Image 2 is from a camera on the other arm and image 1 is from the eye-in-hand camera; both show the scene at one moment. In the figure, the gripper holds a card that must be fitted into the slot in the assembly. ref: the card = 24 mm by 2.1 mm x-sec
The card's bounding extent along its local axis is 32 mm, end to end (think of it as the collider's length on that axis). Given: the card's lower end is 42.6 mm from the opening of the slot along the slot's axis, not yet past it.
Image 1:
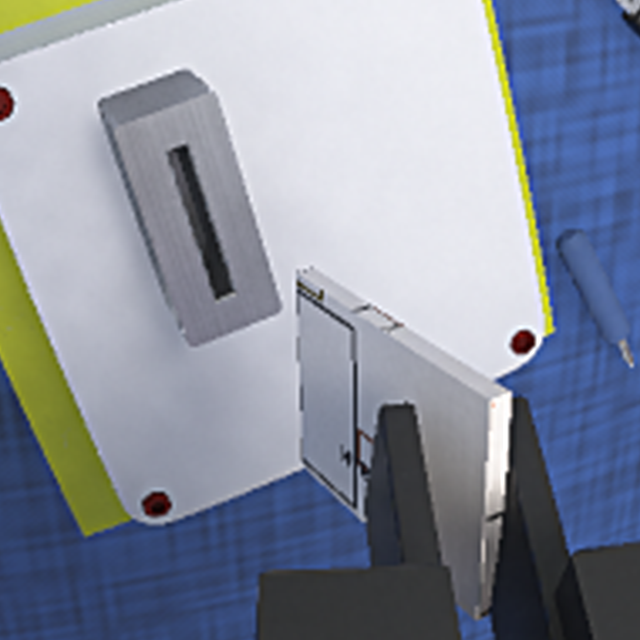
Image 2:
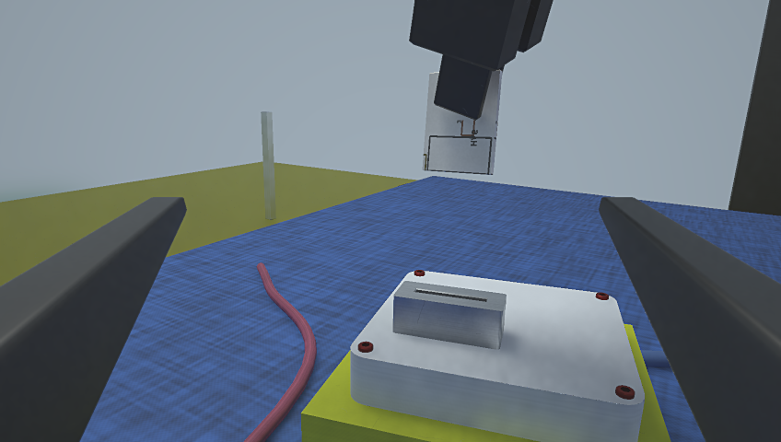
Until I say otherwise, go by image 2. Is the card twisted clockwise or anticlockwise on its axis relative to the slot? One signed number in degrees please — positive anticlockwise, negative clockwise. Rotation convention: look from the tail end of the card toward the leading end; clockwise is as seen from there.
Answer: -14
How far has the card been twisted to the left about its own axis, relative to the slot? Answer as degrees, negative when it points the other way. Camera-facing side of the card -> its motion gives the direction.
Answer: +14
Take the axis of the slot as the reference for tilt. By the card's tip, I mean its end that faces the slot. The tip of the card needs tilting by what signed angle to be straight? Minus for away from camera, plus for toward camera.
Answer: -10°
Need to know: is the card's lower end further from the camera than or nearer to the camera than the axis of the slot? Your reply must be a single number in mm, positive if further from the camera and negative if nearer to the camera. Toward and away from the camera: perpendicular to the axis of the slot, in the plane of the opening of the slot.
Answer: 0
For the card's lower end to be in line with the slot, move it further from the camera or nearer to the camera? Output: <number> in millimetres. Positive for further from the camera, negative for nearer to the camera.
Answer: 0
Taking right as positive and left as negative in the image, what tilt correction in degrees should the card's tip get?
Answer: 2°
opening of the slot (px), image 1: [202, 225]
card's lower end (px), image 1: [307, 370]
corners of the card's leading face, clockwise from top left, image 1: [294, 271], [312, 267], [318, 459], [301, 464]
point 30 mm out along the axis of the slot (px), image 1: [270, 320]
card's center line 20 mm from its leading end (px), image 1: [414, 454]
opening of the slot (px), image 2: [450, 294]
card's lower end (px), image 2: [456, 172]
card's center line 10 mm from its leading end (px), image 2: [459, 141]
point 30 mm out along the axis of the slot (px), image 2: [455, 210]
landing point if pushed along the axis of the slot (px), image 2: [449, 294]
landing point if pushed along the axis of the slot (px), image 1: [202, 224]
